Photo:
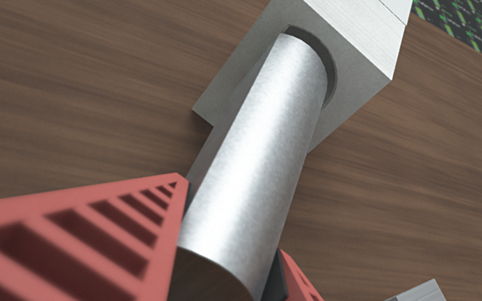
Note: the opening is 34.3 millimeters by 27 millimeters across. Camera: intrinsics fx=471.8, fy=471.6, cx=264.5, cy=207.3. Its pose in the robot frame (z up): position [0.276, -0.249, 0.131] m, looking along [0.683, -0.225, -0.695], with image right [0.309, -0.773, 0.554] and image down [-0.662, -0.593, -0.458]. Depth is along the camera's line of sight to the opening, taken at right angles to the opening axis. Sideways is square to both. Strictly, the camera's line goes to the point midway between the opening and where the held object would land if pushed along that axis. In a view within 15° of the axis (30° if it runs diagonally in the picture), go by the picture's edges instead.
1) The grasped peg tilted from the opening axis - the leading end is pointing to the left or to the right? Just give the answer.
Left

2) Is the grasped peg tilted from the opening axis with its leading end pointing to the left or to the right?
Left

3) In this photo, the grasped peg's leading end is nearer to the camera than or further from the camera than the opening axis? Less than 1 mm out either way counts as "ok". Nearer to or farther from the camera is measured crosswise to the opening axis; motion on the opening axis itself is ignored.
ok

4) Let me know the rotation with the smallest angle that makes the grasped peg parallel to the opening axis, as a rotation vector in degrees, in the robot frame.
[0, 0, -3]

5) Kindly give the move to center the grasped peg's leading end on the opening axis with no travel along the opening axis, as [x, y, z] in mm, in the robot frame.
[0.0, -1.6, -0.2]

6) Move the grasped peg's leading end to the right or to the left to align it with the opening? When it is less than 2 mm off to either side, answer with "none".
none

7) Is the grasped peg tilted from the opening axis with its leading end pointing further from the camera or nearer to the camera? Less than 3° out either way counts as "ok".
ok
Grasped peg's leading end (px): (278, 79)
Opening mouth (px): (286, 74)
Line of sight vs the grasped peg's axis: 34°
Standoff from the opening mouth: 6.0 mm
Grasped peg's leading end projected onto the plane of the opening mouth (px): (283, 71)
